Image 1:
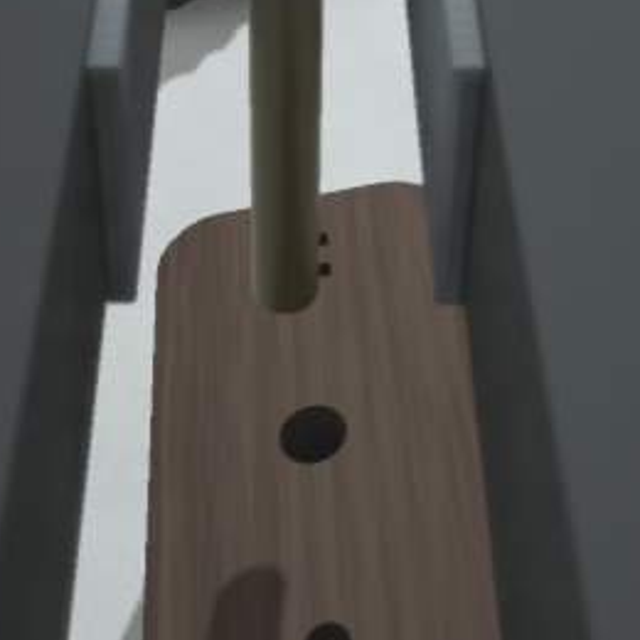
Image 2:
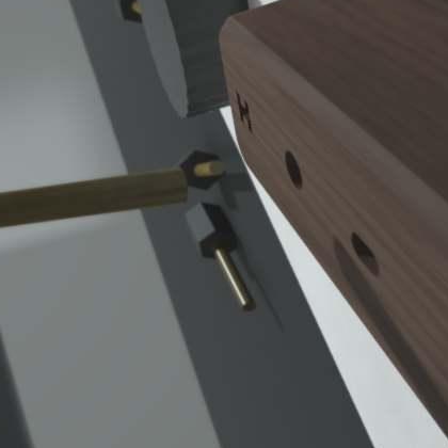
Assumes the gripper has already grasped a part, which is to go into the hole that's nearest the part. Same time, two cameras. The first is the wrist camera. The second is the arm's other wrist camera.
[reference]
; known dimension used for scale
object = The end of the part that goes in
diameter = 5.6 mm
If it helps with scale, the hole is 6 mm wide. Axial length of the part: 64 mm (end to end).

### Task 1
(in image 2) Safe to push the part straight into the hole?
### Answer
Not yet. Tilt the part's tail end 8° toward the bottom of the picture and 10° to the far side, pivoting on its tip. Move the part 0.0022 m toward the bottom of the picture and 0.0018 m to the near side. Then guide it straight in.
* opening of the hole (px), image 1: (312, 434)
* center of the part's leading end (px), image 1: (285, 287)
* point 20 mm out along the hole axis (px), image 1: (262, 269)
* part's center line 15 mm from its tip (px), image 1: (285, 157)
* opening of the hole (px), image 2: (293, 170)
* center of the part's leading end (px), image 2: (181, 185)
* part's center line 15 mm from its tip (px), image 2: (83, 198)
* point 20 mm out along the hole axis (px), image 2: (153, 208)
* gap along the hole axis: 0.0149 m
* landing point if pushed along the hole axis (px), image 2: (285, 156)
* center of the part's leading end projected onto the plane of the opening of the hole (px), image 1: (320, 406)
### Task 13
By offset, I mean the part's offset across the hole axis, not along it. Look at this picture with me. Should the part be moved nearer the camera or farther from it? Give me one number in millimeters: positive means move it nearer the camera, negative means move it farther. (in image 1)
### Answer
+2.5 mm
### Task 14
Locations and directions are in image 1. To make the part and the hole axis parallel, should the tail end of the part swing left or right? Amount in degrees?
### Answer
left, 11°
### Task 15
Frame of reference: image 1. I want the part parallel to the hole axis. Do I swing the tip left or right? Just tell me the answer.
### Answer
right
